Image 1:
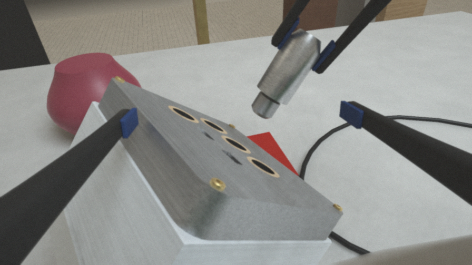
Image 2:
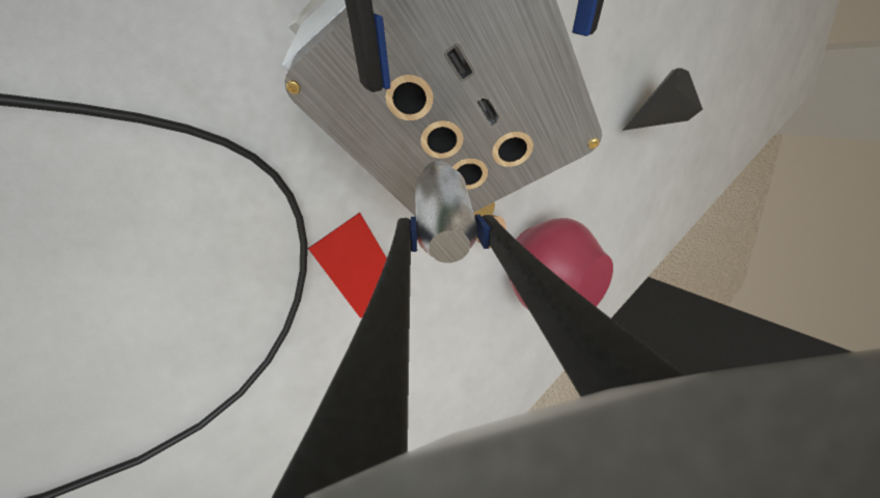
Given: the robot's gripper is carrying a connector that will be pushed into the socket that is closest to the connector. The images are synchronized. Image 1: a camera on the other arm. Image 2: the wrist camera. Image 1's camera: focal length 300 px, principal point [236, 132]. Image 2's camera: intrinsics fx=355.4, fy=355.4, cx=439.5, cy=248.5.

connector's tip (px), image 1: [259, 114]
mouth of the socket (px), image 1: [236, 144]
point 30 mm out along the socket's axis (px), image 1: [261, 101]
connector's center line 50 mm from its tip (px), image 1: [307, 40]
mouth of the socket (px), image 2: [442, 140]
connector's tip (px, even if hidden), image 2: [437, 173]
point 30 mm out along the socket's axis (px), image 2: [447, 180]
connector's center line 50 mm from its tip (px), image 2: [448, 241]
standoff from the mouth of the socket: 23.0 mm
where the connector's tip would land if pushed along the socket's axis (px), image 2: [434, 144]
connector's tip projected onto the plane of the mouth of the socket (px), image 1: [240, 146]

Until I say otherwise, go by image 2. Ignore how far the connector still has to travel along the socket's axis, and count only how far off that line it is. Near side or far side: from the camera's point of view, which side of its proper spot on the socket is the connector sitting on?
Far side

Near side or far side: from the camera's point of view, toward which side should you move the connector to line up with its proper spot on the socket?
Near side

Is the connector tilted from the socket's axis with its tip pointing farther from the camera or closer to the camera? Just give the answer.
farther

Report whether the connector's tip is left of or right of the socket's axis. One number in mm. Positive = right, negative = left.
-3.8

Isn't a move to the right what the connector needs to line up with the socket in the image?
Yes

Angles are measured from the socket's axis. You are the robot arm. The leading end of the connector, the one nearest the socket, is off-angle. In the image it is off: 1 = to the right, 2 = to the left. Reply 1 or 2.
2

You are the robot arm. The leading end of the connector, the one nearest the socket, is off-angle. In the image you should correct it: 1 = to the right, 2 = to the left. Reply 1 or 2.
1
